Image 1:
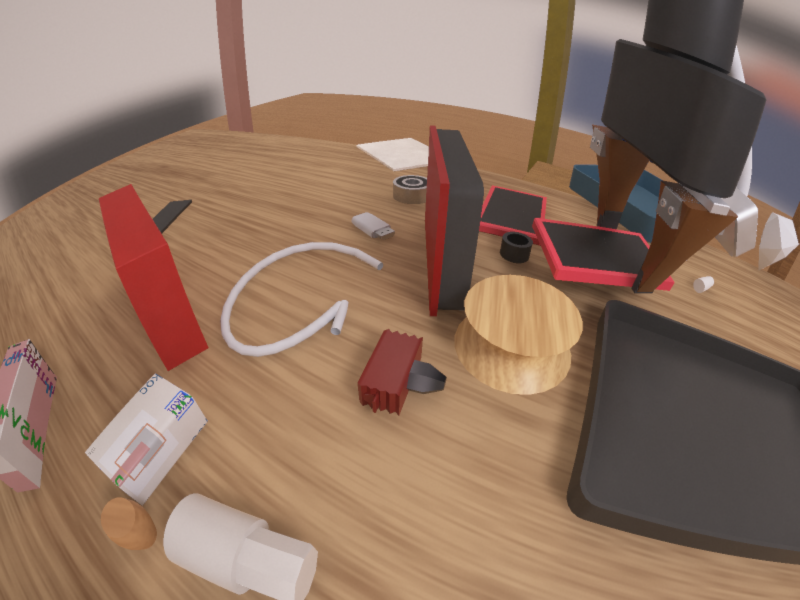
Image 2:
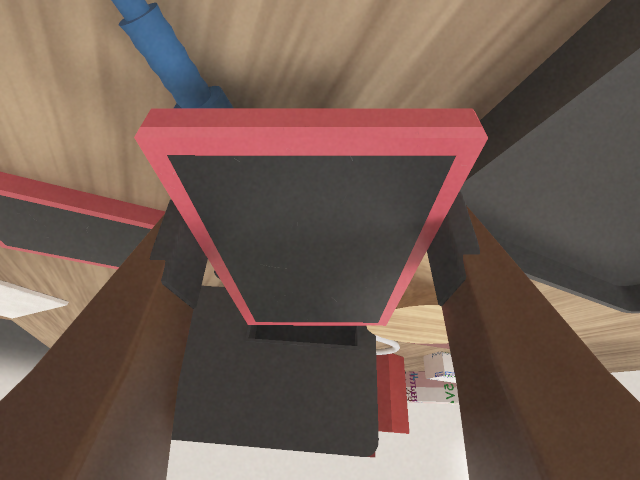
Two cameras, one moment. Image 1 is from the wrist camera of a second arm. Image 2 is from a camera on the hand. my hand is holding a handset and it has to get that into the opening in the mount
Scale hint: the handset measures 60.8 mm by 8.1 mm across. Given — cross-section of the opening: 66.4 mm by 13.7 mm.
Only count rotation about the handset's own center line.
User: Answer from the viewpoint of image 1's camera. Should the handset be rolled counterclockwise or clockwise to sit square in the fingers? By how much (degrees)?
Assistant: counterclockwise, 0.1°
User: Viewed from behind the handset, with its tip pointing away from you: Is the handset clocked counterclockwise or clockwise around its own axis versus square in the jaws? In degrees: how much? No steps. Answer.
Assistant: counterclockwise, 0.1°
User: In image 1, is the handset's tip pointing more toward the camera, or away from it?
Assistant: toward
